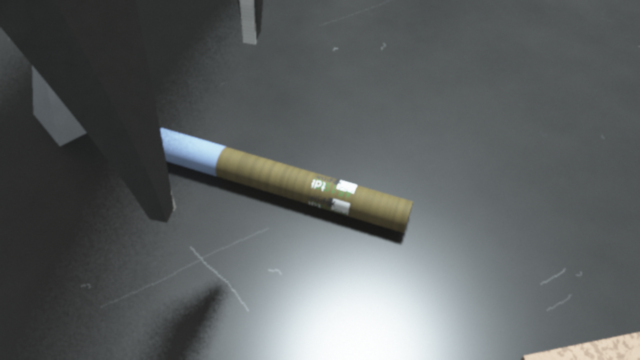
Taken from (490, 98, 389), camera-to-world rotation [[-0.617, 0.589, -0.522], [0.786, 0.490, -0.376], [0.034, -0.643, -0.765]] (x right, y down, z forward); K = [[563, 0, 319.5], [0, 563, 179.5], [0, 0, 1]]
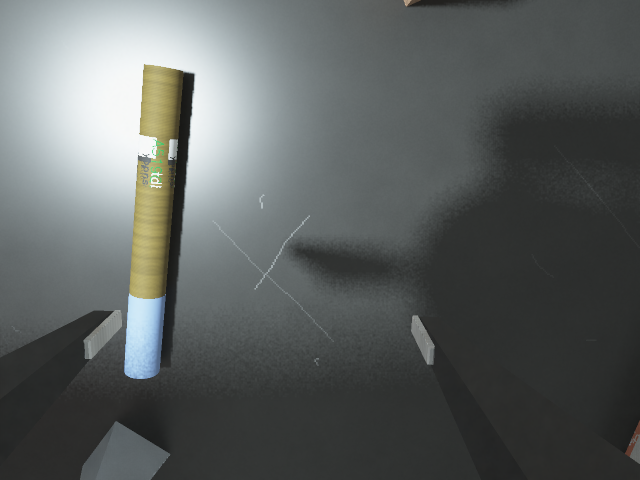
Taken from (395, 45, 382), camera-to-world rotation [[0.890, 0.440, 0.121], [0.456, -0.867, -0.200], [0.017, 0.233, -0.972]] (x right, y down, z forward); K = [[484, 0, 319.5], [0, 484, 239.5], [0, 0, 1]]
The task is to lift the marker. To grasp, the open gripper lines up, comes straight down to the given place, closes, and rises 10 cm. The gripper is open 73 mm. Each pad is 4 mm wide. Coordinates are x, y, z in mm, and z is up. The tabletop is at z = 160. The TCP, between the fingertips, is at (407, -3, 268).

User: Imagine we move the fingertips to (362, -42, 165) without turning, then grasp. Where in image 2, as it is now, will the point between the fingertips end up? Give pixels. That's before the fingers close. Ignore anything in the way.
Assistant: (163, 263)

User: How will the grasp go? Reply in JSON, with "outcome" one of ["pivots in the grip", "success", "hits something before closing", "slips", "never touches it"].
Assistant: {"outcome": "success"}

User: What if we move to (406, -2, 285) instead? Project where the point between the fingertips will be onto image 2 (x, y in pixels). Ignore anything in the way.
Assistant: (255, 345)

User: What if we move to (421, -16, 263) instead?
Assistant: (294, 376)

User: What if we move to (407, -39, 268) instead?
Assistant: (209, 432)

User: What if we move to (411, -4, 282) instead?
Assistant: (274, 356)

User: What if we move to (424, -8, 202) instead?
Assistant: (315, 284)
